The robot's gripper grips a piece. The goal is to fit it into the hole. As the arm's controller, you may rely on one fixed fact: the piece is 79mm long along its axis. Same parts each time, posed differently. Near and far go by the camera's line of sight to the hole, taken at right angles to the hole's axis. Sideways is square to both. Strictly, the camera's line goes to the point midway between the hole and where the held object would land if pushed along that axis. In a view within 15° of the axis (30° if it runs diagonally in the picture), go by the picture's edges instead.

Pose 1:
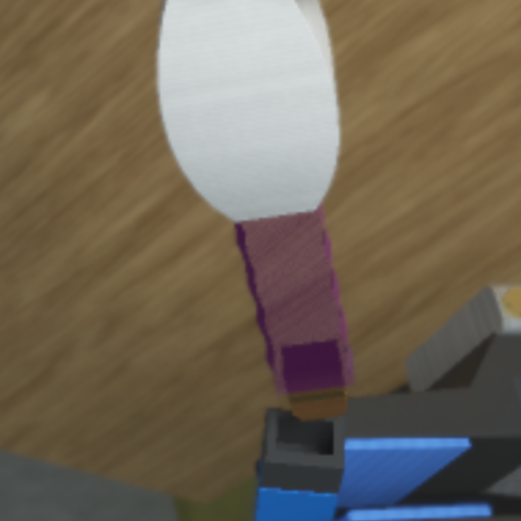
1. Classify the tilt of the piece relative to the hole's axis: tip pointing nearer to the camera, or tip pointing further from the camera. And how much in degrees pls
Nearer, 9 degrees

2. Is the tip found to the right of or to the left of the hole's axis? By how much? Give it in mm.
Right, 1 mm

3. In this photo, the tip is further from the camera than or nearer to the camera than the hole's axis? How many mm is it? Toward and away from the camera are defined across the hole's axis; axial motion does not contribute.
Further, 2 mm

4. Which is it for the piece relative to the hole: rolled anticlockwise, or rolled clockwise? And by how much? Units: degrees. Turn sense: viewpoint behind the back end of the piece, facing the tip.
Anticlockwise, 5 degrees
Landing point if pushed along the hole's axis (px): (319, 422)
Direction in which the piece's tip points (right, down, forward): [0.21, 0.72, 0.66]

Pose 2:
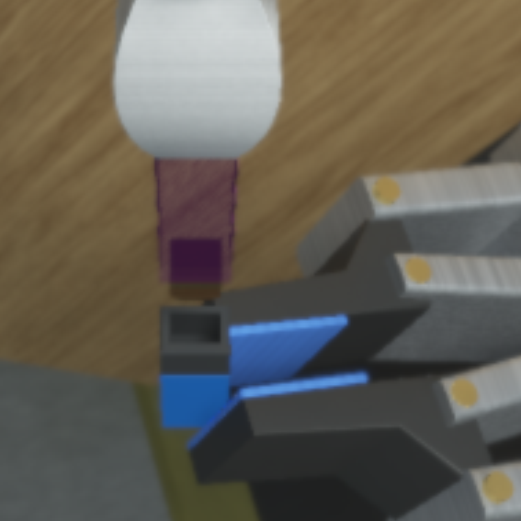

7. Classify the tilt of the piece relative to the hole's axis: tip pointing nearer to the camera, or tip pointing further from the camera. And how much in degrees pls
0 degrees

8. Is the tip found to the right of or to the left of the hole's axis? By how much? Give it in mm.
0 mm

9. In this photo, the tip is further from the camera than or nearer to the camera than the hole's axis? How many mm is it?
0 mm

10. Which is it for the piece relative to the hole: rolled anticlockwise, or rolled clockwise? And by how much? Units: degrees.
0 degrees
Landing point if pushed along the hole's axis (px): (195, 327)
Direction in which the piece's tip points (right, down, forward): [0.00, 0.51, 0.86]

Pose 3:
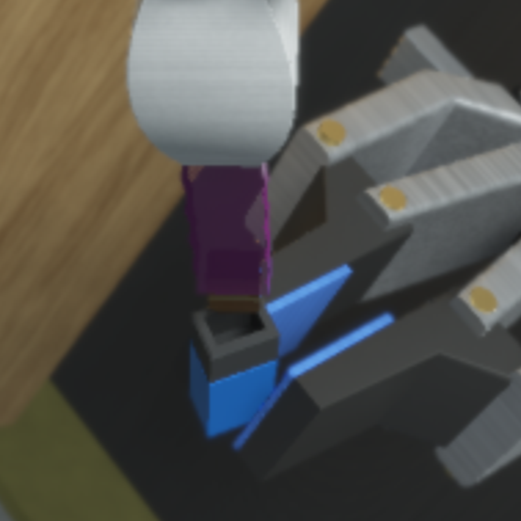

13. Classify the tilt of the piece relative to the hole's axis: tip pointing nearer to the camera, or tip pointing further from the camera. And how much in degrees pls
Nearer, 1 degree

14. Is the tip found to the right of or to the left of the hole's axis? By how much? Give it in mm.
0 mm

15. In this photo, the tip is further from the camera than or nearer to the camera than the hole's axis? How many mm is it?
Further, 2 mm

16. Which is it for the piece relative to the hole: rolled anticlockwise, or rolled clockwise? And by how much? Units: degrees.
Clockwise, 26 degrees
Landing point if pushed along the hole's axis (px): (235, 312)
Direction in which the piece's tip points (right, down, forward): [0.07, 0.53, 0.84]

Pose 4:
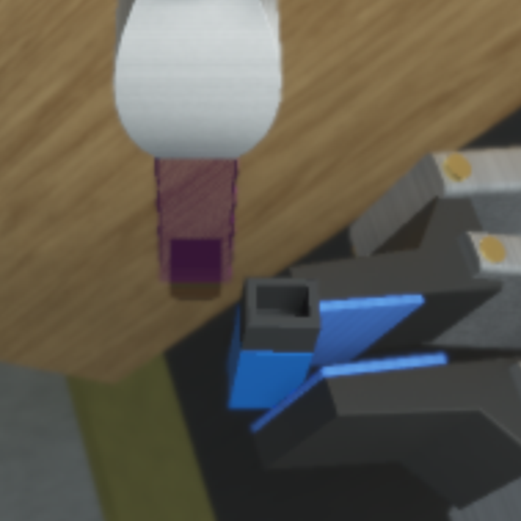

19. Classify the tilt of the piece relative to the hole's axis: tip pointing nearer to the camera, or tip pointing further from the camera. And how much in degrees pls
Further, 1 degree

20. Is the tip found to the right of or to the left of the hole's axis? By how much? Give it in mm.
Left, 12 mm

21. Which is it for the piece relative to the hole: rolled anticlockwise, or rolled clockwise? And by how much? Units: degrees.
Clockwise, 1 degree
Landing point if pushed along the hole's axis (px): (195, 291)
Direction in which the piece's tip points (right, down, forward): [0.00, 0.51, 0.86]

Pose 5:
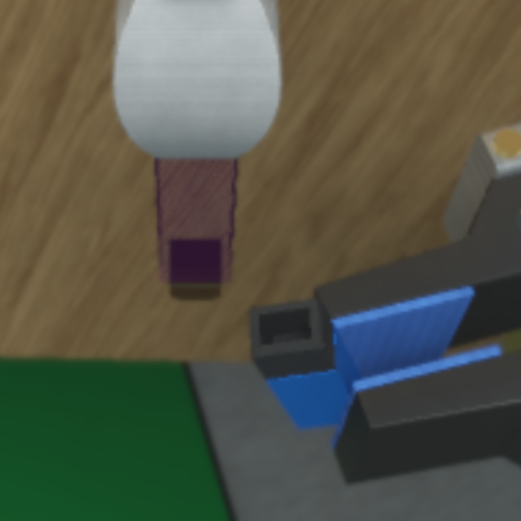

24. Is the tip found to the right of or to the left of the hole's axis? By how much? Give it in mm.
Left, 7 mm

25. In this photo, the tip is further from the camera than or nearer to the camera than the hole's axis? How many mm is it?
Further, 8 mm

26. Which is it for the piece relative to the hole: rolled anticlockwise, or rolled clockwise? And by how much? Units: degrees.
0 degrees
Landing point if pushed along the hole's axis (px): (212, 315)
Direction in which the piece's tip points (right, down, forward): [0.00, 0.51, 0.86]

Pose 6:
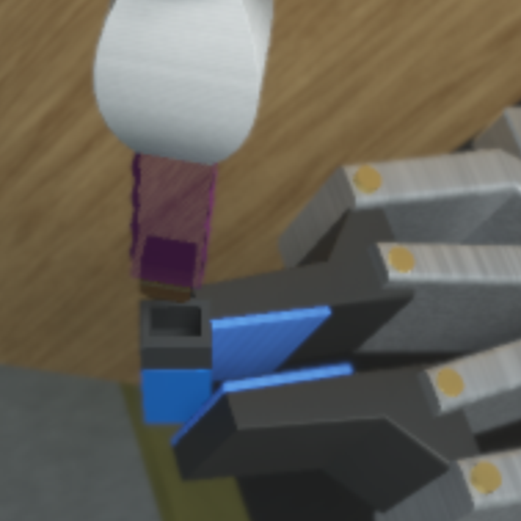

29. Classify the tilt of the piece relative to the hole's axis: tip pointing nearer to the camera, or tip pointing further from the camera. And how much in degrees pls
0 degrees

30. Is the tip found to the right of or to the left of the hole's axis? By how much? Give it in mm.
Left, 1 mm

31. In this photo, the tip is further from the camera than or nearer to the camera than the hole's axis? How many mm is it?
Further, 1 mm

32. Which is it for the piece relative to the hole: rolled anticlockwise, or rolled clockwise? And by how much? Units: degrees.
Clockwise, 11 degrees
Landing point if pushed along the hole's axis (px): (167, 318)
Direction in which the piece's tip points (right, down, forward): [-0.05, 0.51, 0.86]

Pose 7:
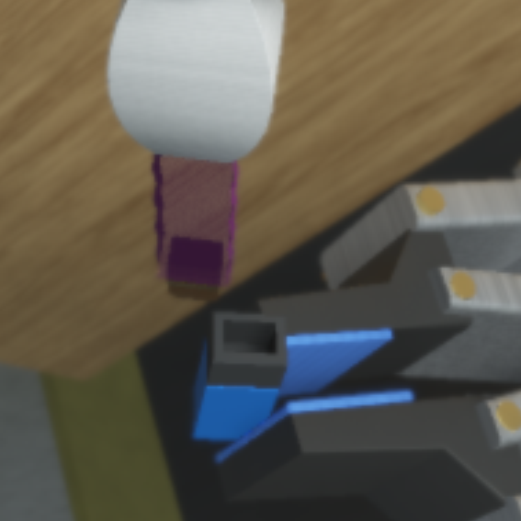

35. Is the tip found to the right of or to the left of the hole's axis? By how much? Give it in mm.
Left, 8 mm

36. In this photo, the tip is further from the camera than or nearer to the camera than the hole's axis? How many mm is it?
Further, 4 mm

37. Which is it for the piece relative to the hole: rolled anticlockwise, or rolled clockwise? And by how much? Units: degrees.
Clockwise, 8 degrees
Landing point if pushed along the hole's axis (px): (194, 295)
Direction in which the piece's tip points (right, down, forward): [0.00, 0.51, 0.86]

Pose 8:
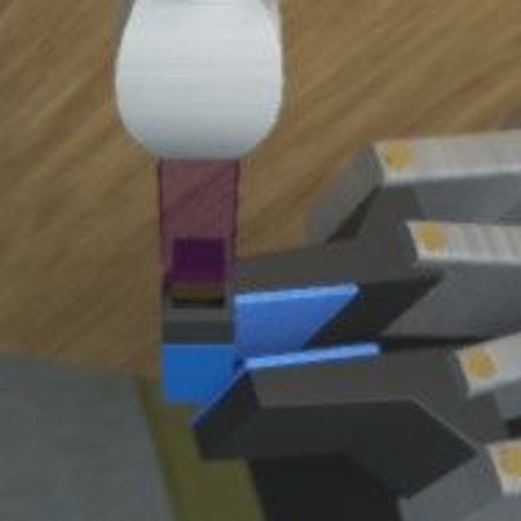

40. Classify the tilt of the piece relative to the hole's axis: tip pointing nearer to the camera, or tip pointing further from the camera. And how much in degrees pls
0 degrees

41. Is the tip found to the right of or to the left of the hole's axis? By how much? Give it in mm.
0 mm

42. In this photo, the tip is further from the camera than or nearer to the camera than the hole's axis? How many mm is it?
0 mm

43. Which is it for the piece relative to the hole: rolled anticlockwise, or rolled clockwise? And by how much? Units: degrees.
0 degrees
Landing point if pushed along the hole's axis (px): (198, 293)
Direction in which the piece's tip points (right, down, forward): [0.01, 0.50, 0.86]
